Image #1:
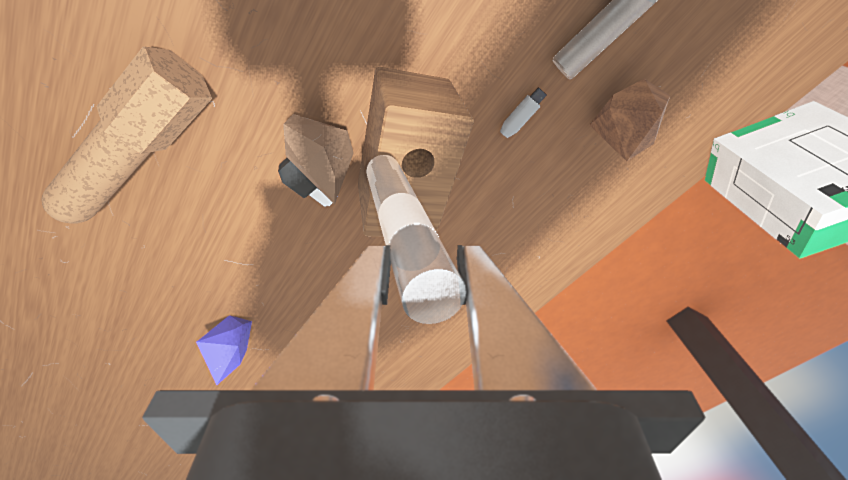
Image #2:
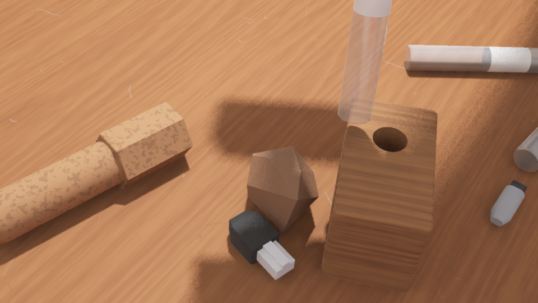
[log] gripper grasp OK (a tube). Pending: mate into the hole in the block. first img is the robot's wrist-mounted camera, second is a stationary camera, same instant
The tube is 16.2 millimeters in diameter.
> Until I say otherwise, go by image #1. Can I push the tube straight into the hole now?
No. Tilt the tube's tail end 5° to the left and 15° further from the camera, pivoting on its tip. Move the tube 18 mm to the right and 8 mm further from the camera. Then slide it straight in.
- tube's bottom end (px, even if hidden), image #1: (383, 170)
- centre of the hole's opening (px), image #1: (418, 163)
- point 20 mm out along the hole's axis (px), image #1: (425, 186)
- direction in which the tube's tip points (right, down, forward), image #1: [-0.21, -0.45, 0.87]
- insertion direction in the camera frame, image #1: [-0.19, -0.68, 0.71]
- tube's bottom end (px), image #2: (354, 117)
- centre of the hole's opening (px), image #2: (390, 139)
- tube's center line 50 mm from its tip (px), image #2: (370, 17)
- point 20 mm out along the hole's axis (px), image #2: (398, 109)
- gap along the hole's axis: 10 mm
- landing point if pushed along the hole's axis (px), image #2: (351, 132)
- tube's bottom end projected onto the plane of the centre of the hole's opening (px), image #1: (381, 159)
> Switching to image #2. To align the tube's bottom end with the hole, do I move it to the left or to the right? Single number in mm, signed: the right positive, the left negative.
19
